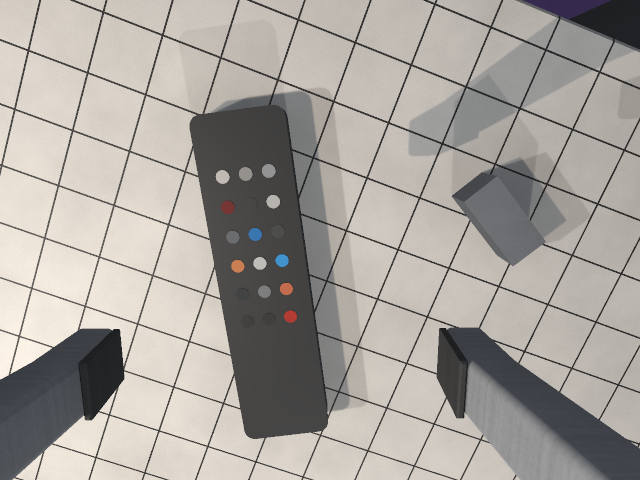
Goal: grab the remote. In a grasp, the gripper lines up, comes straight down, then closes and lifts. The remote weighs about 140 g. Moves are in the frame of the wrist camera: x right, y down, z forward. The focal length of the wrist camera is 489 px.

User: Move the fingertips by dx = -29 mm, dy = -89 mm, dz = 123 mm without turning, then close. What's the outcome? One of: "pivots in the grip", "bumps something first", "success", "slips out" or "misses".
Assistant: success

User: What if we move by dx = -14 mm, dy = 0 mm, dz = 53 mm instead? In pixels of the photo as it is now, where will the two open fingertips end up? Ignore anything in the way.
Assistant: (142, 322) and (366, 321)

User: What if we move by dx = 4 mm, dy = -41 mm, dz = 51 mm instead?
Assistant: (188, 212) and (415, 212)

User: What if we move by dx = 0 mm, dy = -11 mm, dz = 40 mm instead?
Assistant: (169, 294) and (409, 293)
